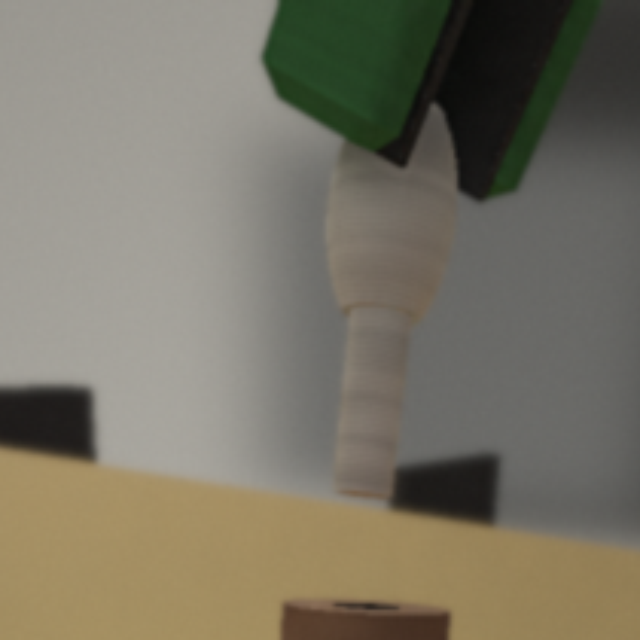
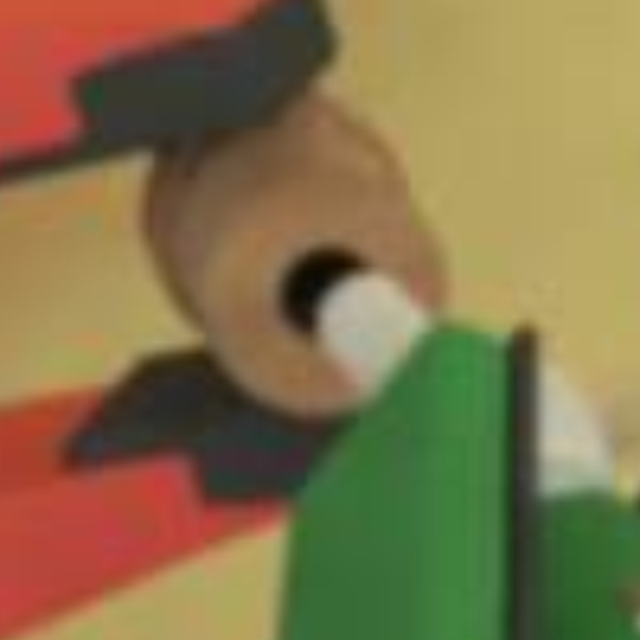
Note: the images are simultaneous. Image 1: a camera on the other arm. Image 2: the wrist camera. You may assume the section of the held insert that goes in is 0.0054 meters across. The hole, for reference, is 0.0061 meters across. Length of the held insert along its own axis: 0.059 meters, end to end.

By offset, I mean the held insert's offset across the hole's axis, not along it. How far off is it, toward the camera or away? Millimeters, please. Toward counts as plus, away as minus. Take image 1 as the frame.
-0.7 mm
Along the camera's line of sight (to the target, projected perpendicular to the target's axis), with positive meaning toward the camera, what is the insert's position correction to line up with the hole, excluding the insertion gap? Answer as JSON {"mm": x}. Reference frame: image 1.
{"mm": 0.7}
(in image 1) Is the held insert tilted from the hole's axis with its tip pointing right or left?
left
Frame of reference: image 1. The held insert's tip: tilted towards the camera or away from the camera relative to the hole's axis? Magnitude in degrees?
4° towards
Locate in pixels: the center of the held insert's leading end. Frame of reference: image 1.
(362, 494)
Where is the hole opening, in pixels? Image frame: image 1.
(366, 606)
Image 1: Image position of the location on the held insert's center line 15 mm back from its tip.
(380, 318)
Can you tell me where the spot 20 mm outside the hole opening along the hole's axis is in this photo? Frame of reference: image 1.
(377, 371)
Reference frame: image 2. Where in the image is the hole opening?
(327, 294)
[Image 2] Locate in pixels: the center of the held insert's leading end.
(363, 319)
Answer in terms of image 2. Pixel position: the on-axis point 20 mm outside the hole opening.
(390, 389)
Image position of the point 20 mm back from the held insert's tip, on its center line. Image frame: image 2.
(469, 437)
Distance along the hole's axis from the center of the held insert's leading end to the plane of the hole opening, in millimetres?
9.7 mm
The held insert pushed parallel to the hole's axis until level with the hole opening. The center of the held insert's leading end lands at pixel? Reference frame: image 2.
(334, 277)
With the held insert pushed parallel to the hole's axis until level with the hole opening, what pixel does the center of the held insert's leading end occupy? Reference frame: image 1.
(357, 605)
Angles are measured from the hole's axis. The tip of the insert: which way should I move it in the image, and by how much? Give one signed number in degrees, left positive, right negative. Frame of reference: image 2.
-5°
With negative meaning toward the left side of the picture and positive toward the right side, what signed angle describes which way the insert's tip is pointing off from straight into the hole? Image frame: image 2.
-5°
